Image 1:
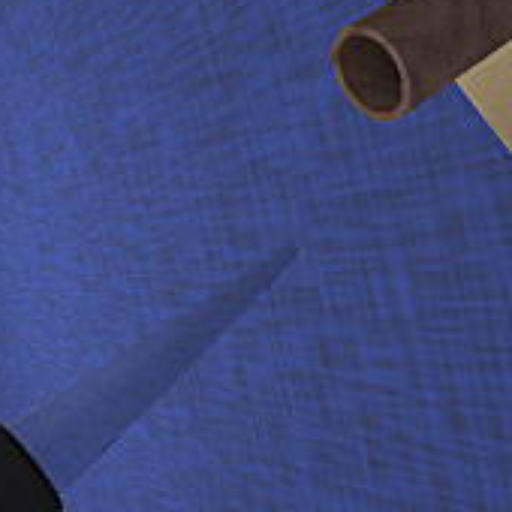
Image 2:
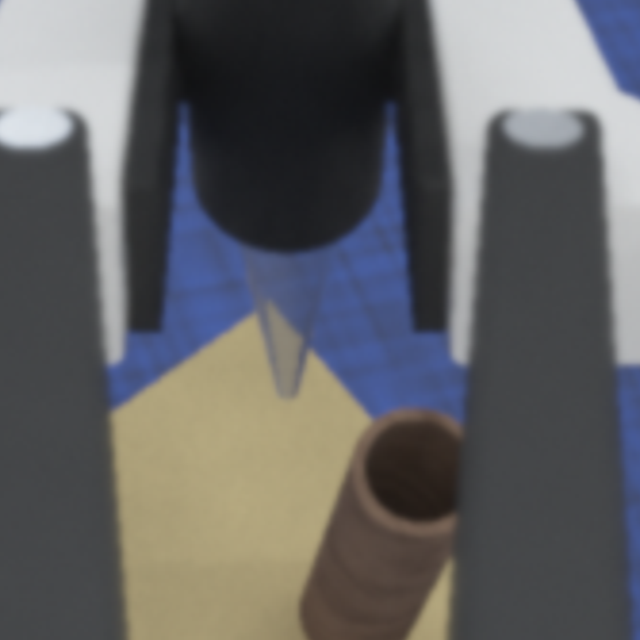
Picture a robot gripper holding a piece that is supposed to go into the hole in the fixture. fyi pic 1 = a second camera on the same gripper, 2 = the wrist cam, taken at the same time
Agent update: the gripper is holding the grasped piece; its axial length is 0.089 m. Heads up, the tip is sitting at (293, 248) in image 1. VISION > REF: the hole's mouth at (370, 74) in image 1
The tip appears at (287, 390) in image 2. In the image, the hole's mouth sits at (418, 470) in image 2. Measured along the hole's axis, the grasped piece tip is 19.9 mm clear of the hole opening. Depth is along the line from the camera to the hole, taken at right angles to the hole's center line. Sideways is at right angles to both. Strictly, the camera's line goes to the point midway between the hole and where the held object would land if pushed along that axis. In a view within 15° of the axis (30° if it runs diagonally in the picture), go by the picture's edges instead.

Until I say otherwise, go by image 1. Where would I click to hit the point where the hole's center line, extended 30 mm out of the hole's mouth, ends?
(204, 175)
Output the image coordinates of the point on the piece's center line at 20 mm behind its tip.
(183, 340)
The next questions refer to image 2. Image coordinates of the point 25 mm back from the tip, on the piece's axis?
(287, 280)
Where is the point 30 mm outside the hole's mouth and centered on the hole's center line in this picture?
(470, 354)
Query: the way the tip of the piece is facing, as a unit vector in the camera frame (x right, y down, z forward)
[0.00, 0.52, 0.86]
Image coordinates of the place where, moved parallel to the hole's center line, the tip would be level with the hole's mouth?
(266, 465)
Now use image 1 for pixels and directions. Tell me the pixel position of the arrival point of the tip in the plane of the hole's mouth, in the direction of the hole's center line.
(392, 178)
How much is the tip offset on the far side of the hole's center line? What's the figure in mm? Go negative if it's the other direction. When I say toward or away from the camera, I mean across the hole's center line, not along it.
8.6
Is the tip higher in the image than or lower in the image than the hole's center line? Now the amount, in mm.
13.8 mm lower
